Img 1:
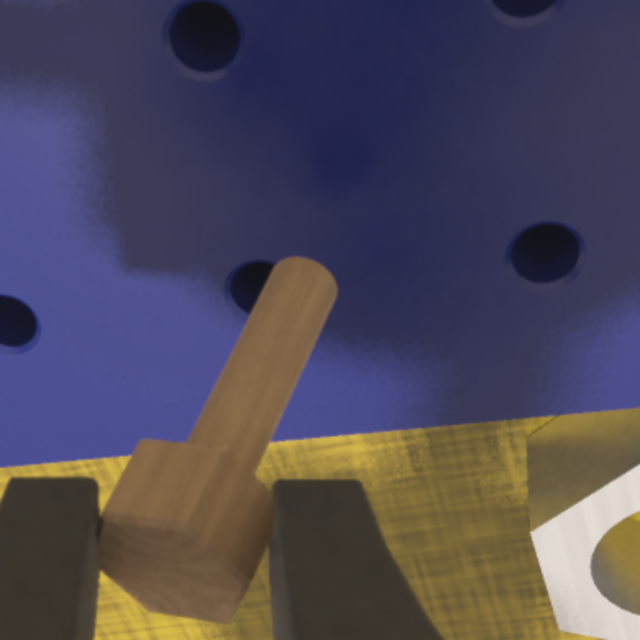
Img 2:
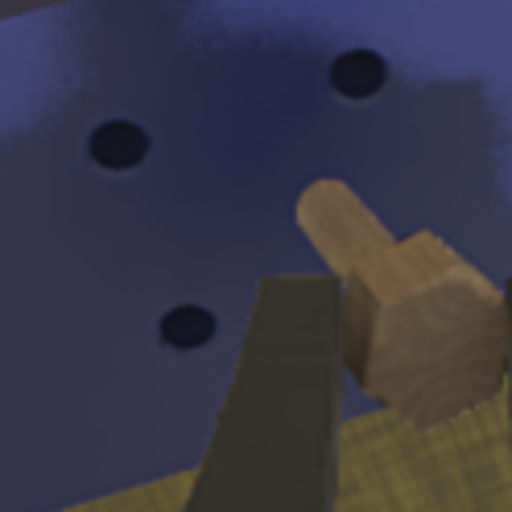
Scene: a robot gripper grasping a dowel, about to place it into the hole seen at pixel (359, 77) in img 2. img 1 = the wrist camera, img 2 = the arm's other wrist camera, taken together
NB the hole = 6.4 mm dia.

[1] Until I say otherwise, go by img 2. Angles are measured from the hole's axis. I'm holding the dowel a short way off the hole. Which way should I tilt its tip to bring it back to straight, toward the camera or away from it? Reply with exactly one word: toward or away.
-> toward
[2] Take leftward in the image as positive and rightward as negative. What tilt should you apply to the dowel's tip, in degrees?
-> -14°
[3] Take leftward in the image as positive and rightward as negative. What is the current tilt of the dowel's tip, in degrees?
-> 14°
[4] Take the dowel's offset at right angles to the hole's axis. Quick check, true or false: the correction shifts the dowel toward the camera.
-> True
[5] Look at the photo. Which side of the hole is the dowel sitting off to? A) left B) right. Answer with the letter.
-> A
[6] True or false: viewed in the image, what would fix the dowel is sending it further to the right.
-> True
